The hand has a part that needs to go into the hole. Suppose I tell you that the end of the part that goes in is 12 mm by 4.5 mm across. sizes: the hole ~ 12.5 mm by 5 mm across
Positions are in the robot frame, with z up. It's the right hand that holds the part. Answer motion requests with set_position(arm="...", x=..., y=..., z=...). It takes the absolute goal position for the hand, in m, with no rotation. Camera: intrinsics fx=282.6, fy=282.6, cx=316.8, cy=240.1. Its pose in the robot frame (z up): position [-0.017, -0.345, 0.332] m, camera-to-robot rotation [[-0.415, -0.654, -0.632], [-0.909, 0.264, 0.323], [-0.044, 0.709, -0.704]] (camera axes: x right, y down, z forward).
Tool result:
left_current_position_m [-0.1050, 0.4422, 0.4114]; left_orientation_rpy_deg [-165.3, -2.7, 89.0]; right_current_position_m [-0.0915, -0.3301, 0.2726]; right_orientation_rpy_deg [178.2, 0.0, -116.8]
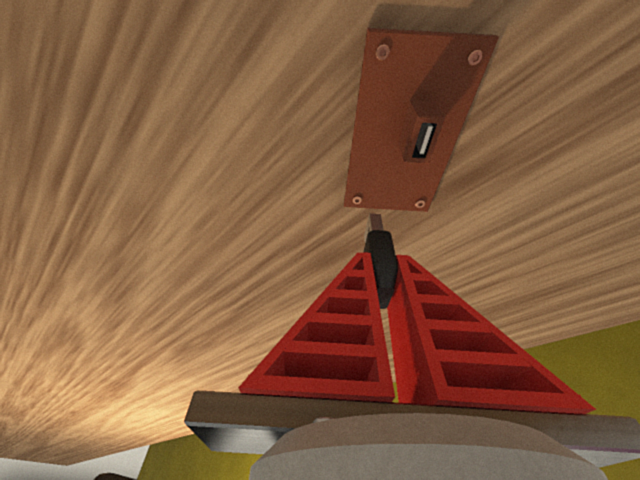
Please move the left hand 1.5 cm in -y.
set_position(arm="left", x=-0.1050, y=0.4272, z=0.4114)

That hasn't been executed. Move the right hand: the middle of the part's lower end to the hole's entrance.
set_position(arm="right", x=-0.0709, y=-0.3552, z=0.2622)
